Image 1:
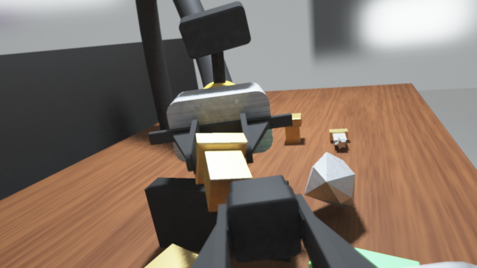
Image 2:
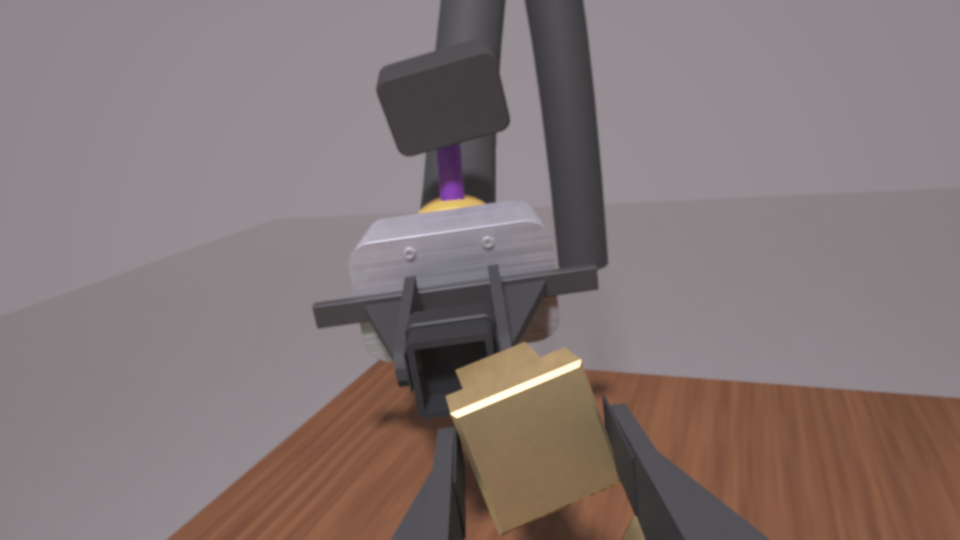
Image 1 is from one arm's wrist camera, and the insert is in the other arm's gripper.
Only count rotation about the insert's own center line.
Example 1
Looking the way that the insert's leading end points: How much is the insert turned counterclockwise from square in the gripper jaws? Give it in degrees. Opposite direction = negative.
12
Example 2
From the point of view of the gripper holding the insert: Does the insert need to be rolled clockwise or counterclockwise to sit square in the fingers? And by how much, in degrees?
Clockwise, 12°
